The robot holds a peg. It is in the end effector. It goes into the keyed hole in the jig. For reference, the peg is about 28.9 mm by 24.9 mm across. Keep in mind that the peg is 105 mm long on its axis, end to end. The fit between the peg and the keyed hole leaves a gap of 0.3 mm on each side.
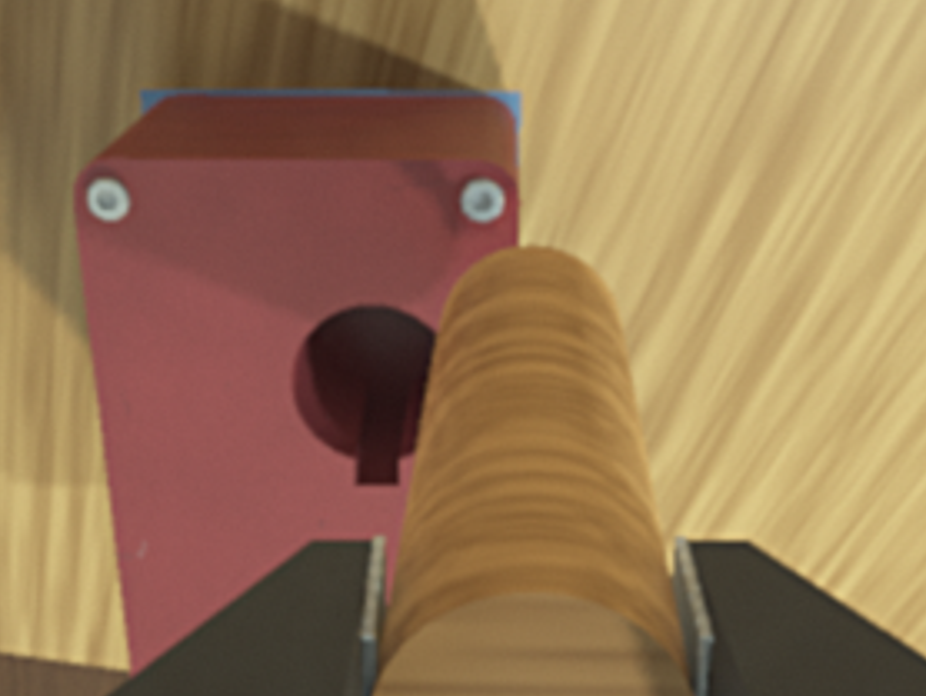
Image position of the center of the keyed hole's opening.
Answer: [374, 385]
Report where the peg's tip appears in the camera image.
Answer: [530, 336]
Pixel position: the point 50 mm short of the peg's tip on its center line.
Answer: [531, 471]
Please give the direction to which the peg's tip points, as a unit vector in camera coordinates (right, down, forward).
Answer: [0.03, -0.44, 0.90]
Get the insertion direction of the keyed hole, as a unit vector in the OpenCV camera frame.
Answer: [0.02, -0.47, 0.88]
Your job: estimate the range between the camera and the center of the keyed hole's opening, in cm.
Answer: 23.7 cm
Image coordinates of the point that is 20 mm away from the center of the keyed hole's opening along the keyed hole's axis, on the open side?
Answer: [364, 434]
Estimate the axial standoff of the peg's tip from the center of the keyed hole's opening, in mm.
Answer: 21.0 mm
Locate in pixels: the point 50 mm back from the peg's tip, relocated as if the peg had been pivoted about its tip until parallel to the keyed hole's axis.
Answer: [538, 483]
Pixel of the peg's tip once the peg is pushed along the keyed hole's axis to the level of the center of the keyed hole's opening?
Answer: [528, 291]
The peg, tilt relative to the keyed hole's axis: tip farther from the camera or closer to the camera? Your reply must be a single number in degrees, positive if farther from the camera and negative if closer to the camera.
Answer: 1
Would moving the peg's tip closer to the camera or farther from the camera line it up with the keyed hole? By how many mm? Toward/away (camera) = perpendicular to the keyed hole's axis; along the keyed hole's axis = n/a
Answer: farther, 17.0 mm
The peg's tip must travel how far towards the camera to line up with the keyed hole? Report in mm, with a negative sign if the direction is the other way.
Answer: -17.0
